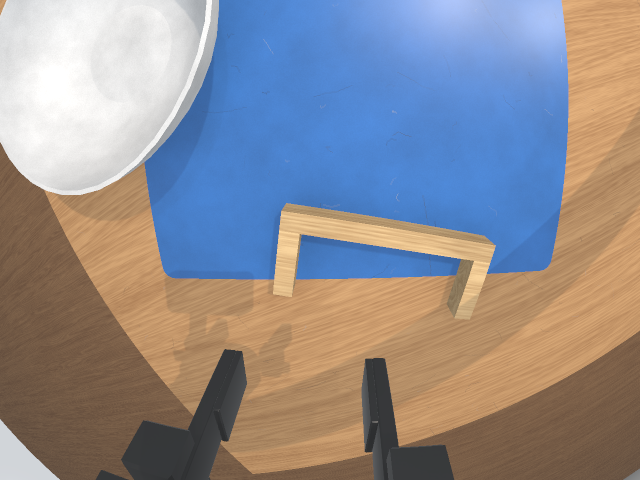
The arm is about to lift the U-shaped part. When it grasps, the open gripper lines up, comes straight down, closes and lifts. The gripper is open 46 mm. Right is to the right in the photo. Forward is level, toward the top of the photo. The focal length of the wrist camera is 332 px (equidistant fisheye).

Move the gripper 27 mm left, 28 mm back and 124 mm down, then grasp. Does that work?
Yes

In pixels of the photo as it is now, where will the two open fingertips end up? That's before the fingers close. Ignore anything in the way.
(255, 283) and (315, 286)

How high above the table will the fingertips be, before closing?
12 mm
